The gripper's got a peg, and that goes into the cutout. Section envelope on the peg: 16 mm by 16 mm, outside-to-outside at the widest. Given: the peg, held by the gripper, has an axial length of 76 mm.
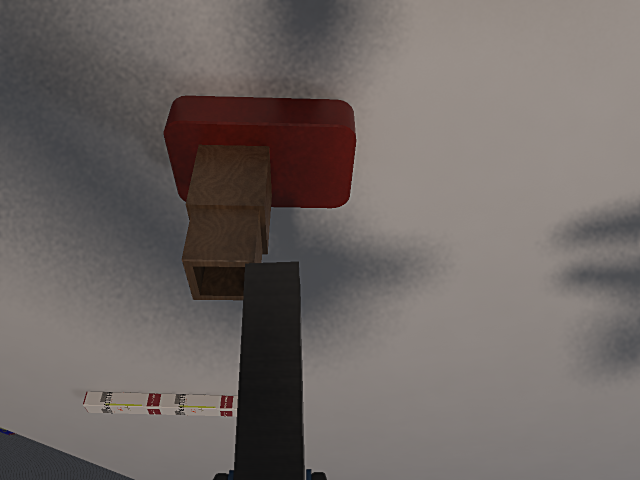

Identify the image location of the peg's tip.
(274, 277)
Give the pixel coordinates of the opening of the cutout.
(222, 281)
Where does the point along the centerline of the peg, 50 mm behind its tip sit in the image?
(271, 443)
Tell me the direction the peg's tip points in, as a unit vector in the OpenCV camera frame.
[-0.04, -0.80, 0.60]
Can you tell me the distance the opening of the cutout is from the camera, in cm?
18.2 cm
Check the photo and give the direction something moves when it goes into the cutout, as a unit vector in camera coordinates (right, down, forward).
[-0.01, -0.77, 0.64]
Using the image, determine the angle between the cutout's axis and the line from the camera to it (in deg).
55.5°
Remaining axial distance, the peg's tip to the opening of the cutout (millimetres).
10.3 mm
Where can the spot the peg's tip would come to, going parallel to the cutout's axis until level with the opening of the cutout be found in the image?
(275, 251)
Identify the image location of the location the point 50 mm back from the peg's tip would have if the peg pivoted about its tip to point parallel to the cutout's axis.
(264, 441)
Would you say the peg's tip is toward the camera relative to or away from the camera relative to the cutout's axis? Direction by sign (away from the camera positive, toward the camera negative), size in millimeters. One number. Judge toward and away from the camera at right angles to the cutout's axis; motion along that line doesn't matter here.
-20.1
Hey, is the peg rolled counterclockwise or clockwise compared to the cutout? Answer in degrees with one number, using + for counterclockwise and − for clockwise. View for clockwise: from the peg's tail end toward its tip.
2.3
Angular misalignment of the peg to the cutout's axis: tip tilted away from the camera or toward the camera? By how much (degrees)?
Toward, 2.2°
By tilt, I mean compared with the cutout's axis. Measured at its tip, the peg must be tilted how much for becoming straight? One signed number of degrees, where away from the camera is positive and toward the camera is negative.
+2.2°
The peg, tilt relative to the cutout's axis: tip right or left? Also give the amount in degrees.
Left, 2.3°
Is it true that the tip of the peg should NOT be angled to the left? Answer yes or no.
yes
